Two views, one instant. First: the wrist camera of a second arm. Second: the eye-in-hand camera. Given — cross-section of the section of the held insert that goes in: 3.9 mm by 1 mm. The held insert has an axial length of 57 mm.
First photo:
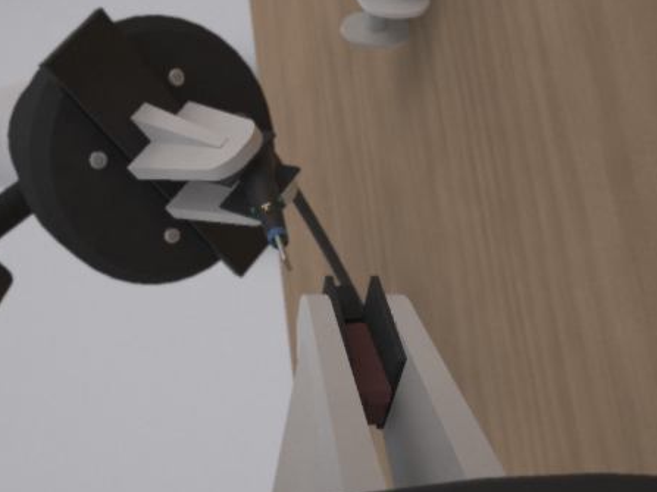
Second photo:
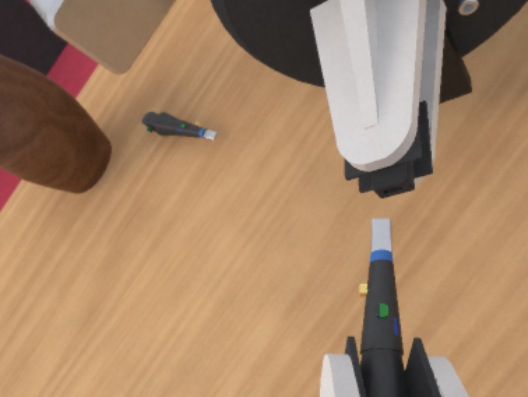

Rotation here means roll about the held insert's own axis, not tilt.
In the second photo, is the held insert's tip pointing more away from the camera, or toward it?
away
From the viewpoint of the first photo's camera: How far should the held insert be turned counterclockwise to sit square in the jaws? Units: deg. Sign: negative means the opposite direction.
11
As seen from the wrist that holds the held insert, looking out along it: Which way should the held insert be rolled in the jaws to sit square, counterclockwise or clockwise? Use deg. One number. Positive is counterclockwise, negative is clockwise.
-11
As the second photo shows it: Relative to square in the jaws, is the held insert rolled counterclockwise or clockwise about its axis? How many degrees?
11° counterclockwise
